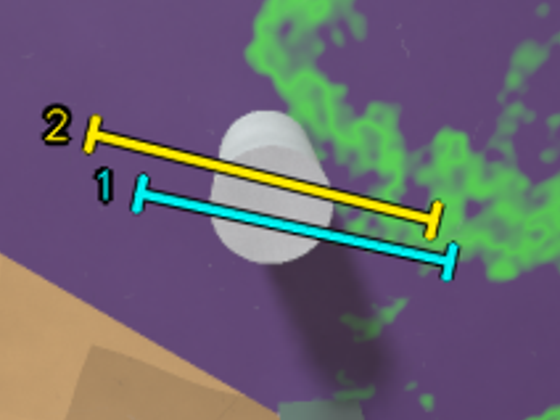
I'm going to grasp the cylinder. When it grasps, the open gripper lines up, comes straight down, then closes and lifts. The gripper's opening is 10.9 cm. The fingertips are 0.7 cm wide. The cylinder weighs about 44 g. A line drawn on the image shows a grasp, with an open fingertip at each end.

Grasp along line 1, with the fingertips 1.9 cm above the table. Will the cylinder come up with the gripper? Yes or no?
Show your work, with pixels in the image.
Open fingertips: (140, 193) and (449, 261)
Way in: clear.
The fingers overlap it by 4.0 cm from their tips.
They only catch its edge, so the first finger pushes it aside.
Answer: No
